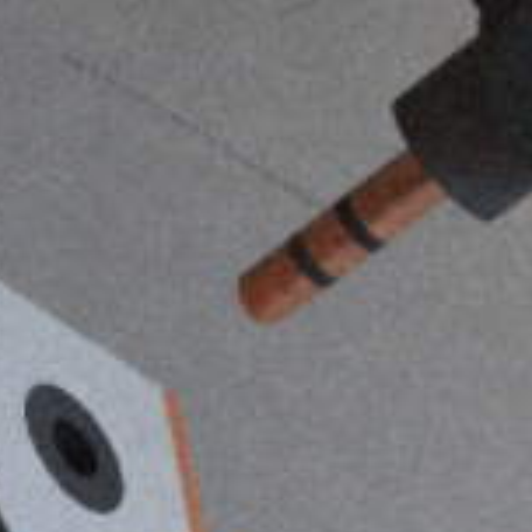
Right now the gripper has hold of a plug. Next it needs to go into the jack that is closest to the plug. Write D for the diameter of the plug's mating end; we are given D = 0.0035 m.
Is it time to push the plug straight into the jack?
No. Swing the plug's tail end 4.0° down in the image, pivoting on its tip. Move the plug 1.3 mm down in the image and 10.2 mm closer to the camera. Then push it straight in.
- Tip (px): (251, 305)
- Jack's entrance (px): (74, 448)
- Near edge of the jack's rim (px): (60, 457)
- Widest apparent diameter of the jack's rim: 69 px
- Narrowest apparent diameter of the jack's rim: 32 px
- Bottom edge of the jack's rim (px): (93, 477)
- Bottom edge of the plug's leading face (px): (265, 323)
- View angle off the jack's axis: 62.3°
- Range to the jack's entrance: 13.6 cm
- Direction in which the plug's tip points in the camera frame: [-0.67, 0.60, 0.43]
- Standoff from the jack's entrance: 9.1 mm
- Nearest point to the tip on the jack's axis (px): (202, 366)
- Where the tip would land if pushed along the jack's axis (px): (130, 384)
